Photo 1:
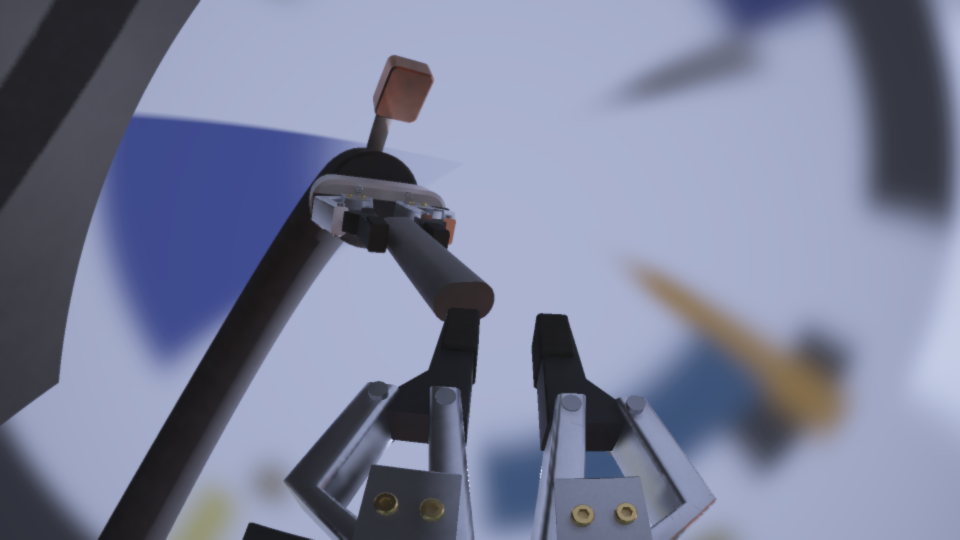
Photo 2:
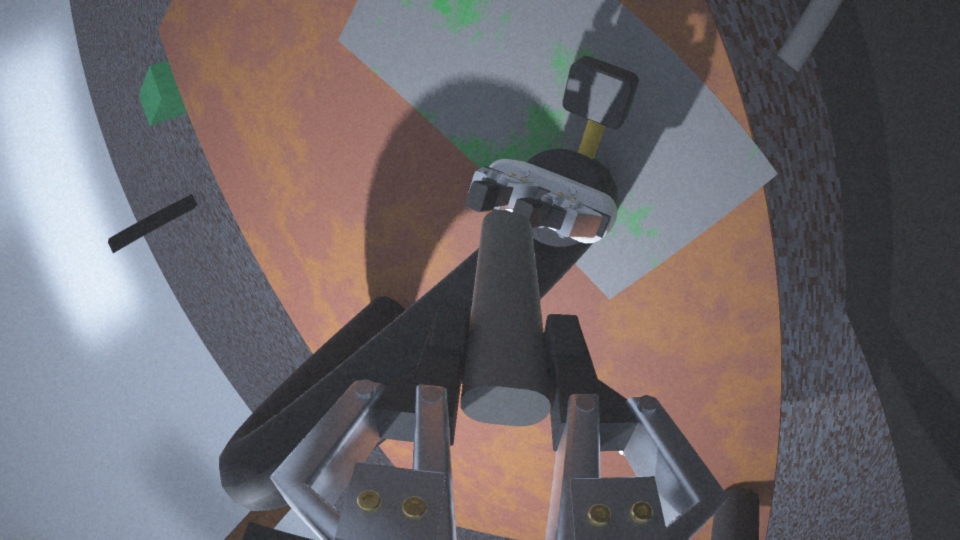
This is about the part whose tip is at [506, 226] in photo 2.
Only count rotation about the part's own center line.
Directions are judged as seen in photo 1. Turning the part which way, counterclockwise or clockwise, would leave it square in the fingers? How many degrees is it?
5° clockwise
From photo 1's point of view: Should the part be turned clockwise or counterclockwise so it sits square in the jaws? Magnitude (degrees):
5° clockwise
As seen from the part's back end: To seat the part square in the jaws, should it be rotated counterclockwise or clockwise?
counterclockwise
